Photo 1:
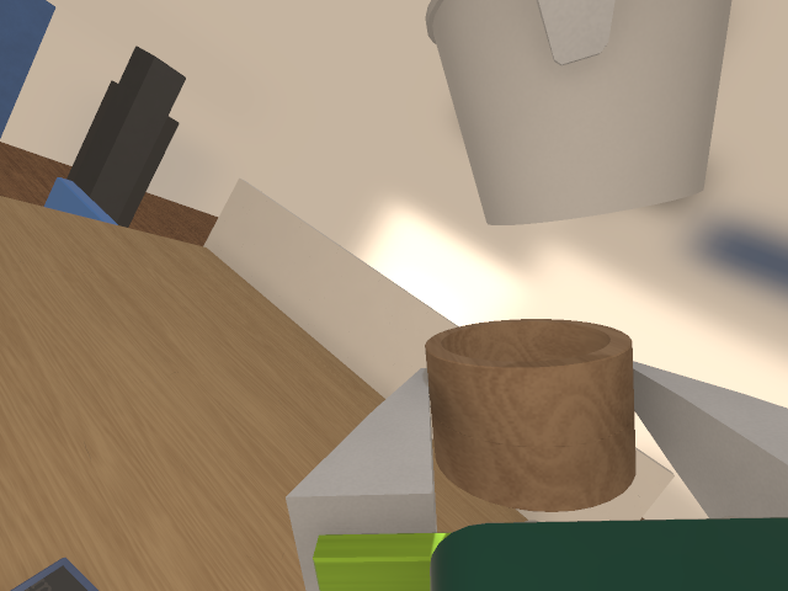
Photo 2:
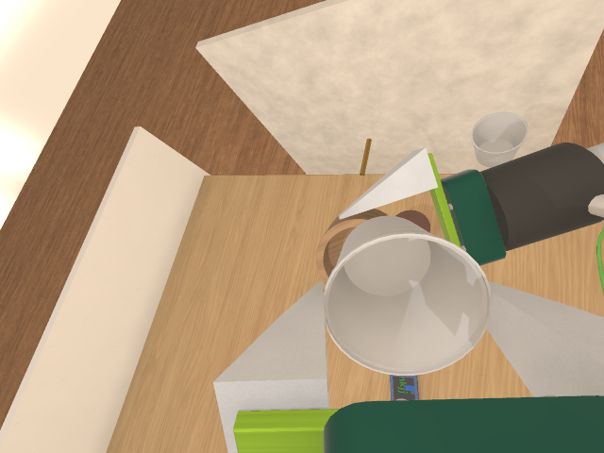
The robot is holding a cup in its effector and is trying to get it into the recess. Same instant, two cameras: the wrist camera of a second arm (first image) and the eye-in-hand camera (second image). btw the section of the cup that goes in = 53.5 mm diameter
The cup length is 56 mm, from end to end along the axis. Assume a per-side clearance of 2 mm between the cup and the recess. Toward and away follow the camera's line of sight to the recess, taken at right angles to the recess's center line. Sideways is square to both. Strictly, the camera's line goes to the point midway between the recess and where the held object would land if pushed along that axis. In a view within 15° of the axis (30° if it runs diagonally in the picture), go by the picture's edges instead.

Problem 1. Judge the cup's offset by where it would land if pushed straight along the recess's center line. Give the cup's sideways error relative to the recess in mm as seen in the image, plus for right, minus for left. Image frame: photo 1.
+20.7 mm
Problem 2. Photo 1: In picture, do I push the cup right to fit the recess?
No
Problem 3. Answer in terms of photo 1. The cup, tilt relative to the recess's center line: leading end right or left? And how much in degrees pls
Right, 3 deg
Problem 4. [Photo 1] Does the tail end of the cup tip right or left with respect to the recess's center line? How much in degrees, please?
Left, 3 deg
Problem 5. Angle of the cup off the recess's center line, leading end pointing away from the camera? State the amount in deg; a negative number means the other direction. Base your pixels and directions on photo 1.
8
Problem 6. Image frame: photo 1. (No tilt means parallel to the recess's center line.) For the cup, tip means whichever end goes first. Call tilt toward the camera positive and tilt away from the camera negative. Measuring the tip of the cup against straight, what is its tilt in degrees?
-8°
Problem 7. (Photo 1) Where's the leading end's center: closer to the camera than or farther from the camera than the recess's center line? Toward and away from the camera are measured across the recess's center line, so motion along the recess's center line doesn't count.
Closer
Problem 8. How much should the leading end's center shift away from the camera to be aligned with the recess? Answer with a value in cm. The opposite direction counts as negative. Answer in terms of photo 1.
2.05
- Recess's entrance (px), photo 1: (520, 337)
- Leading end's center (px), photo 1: (583, 206)
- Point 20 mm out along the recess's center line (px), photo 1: (516, 283)
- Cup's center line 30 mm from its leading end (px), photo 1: (573, 92)
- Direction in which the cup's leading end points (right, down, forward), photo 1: [0.19, 0.95, 0.23]
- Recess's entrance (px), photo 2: (359, 262)
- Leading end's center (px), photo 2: (385, 258)
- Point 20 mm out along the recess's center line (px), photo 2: (356, 272)
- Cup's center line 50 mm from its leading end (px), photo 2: (401, 303)
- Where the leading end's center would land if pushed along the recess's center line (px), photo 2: (386, 236)
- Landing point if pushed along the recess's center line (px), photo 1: (589, 354)
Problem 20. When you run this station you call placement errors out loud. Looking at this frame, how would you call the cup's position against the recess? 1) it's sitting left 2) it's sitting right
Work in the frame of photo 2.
2
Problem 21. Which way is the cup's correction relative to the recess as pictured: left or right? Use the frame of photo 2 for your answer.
Left
